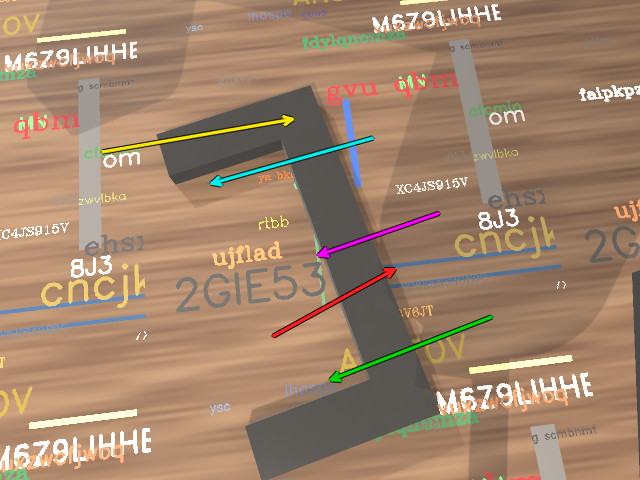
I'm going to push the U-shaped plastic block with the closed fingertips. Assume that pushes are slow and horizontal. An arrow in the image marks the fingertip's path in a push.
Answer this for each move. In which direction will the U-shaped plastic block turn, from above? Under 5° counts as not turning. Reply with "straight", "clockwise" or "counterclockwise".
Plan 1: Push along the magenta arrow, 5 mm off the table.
straight
